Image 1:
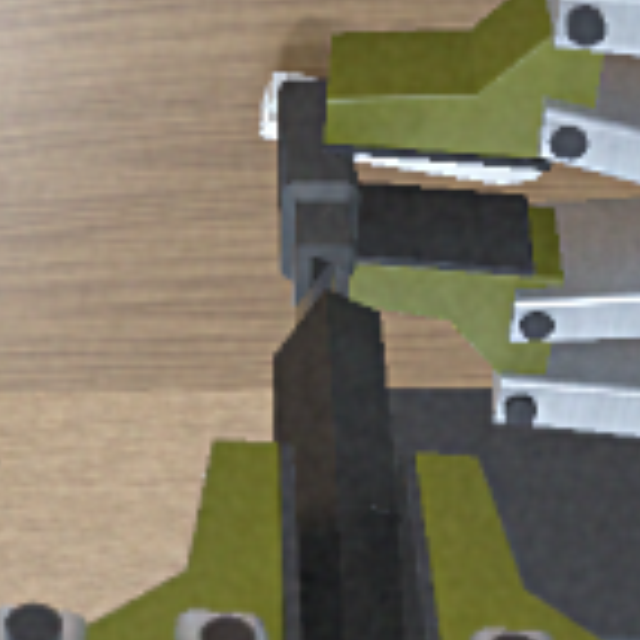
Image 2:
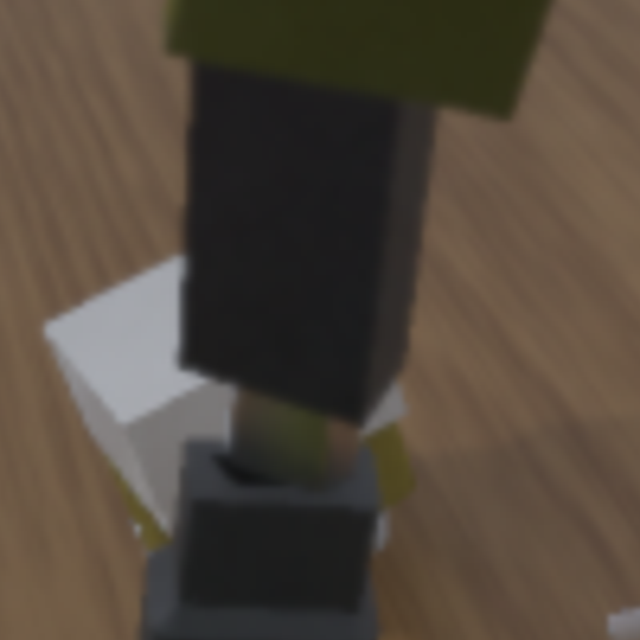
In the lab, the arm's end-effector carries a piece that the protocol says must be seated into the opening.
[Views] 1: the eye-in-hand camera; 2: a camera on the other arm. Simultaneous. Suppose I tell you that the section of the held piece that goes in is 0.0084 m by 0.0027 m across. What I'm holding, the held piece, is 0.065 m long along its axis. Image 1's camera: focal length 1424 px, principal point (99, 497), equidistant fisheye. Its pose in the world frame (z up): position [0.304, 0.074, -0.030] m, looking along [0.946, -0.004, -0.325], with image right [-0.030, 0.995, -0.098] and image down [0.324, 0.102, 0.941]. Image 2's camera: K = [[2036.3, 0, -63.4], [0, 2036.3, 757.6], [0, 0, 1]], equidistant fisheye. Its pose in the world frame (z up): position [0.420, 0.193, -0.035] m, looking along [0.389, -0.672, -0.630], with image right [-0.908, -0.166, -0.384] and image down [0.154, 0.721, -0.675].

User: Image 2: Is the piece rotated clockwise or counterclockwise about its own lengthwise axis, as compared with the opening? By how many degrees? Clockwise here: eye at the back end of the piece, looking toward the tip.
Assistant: 28.3° clockwise
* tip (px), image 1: (322, 288)
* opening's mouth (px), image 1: (322, 286)
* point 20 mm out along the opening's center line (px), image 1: (329, 409)
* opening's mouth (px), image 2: (282, 471)
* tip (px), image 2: (282, 467)
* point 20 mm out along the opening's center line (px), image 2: (325, 188)
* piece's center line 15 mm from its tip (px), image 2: (301, 260)
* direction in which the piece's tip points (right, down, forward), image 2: [0.04, 0.68, 0.73]
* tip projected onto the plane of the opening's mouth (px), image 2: (282, 471)
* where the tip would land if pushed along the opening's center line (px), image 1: (322, 286)
